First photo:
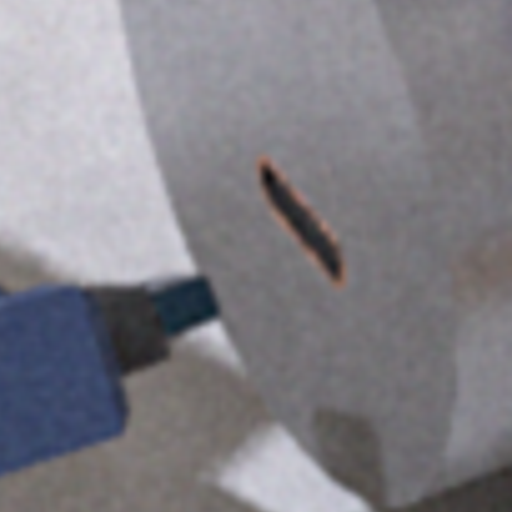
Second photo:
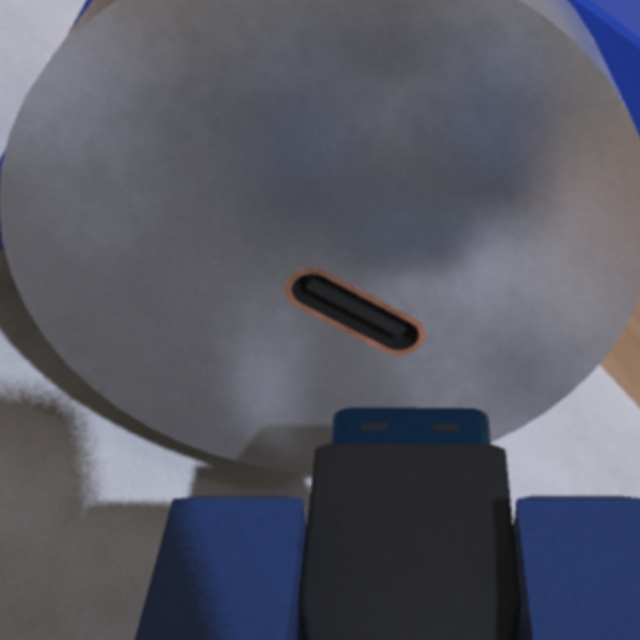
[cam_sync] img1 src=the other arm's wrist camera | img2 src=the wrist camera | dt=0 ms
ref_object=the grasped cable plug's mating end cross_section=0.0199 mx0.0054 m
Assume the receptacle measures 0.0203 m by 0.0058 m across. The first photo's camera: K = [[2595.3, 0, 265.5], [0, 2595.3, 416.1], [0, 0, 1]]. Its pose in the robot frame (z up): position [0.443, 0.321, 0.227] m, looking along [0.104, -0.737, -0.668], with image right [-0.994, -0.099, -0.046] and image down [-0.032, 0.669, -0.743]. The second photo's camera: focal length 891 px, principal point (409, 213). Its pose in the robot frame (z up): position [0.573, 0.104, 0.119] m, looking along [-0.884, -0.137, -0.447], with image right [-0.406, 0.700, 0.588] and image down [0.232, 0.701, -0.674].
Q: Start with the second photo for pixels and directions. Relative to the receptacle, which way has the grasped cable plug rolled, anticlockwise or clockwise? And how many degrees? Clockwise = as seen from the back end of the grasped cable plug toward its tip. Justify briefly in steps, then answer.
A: Across its tip, its midline runs from (333, 420) to (488, 420)
Matched to the receptacle, that would run from (346, 389) to (471, 449)
So it's rolled about 36° anticlockwise
Answer: 36° anticlockwise
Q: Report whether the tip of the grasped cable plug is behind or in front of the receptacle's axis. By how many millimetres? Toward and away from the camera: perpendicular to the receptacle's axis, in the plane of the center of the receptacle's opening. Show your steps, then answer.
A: The second photo: tip at (410, 420), receptacle at (356, 313)
The first photo: tip at (191, 295), receptacle at (300, 221)
Let g be the gap along the axis, d the offset away from the second photo's camera, and s the offset to the right in the second photo
s ≈ 7.2 mm
In the second photo it looks 13.3 mm out along the axis: 0.66 g + 0.75 d - 0.03 s = 13.3
In the first photo it looks 13.7 mm out along the axis: 0.94 g + 0.03 d - 0.34 s = 13.7
Solving: g = 17.1 mm, d = 3.0 mm
Answer: 3.0 mm behind
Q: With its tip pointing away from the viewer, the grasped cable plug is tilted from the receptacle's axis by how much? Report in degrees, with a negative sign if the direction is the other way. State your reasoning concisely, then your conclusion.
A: If it were straight, the grasped cable plug would be seen about 48° from end-on
It's seen about 50° from end-on
Its back end leans 50 - 48 = 2° away from the viewer, so its tip points toward the viewer
Answer: -2
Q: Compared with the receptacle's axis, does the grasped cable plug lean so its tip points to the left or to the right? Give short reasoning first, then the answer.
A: Tip at (410, 420)
20 mm back along its center line: (409, 565)
If it were straight, that would be at (415, 560)
The difference has a component of 5.5 px to the left
At about 9.23 px/mm, that's 5.5 / 9.23 = 0.6 mm
Its back end leans asin(0.6 / 20) = 2° that way, so its tip points to the right
Answer: Right
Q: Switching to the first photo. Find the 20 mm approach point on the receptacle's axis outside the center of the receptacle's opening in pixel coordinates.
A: (137, 276)
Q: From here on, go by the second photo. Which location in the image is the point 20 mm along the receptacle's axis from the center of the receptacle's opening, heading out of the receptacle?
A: (352, 421)
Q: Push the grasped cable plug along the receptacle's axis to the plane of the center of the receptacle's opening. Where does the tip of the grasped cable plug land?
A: (407, 329)
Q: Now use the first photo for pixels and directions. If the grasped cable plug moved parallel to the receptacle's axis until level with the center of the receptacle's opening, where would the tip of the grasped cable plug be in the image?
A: (331, 247)
